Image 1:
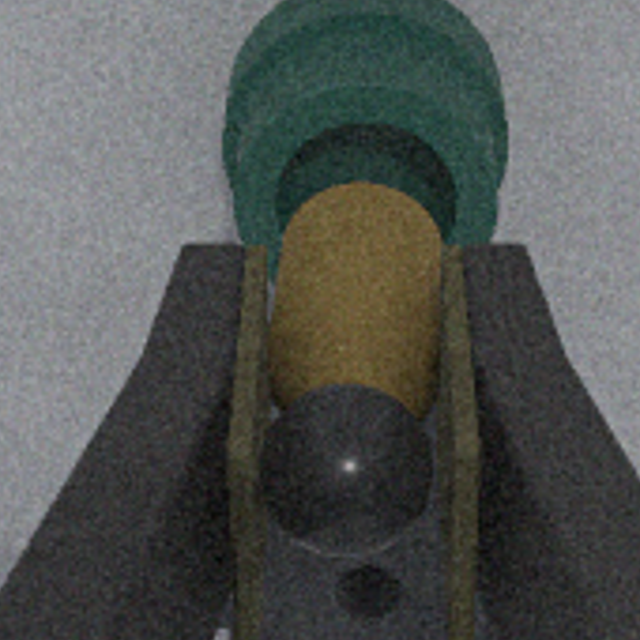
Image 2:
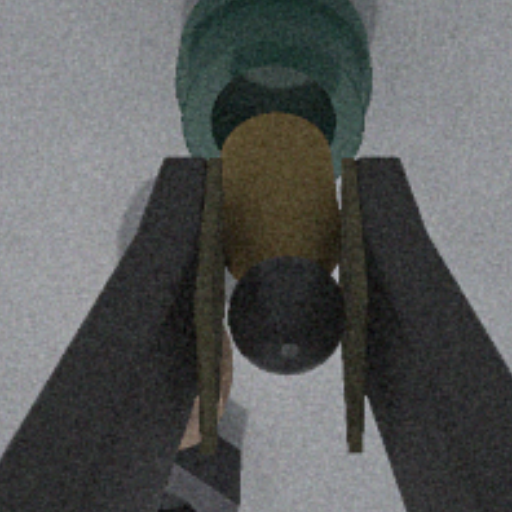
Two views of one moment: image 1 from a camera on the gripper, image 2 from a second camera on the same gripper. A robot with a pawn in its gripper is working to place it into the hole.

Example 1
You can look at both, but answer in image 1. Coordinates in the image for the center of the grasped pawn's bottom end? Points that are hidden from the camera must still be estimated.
[362, 254]

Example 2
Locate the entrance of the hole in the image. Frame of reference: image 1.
[366, 205]

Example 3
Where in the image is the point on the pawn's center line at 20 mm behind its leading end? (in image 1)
[355, 350]

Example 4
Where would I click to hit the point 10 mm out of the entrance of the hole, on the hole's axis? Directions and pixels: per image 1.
[366, 247]

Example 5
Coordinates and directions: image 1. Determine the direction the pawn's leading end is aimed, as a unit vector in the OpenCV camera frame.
[0.04, -0.48, 0.88]

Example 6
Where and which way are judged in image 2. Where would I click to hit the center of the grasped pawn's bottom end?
[275, 161]

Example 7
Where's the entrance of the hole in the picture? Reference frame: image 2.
[273, 123]

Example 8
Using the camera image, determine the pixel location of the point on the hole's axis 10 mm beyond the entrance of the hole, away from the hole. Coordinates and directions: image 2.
[273, 152]

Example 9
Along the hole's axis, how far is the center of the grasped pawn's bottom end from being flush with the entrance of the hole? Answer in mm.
12.1 mm

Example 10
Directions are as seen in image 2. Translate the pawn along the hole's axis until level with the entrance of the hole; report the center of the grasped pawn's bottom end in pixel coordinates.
[276, 125]

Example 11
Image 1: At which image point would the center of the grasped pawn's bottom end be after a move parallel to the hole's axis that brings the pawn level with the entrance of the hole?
[362, 202]

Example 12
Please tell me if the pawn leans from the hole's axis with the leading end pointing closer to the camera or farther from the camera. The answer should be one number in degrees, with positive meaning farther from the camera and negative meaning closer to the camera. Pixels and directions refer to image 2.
-0.7

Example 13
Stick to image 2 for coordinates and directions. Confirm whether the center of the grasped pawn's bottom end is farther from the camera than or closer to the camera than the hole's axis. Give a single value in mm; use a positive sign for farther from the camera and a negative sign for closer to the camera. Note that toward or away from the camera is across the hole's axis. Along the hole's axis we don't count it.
+0.3

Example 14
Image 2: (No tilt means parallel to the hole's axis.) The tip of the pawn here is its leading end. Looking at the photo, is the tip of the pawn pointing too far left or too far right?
It's pointing too far left.

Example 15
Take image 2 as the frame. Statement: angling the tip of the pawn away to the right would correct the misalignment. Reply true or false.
true
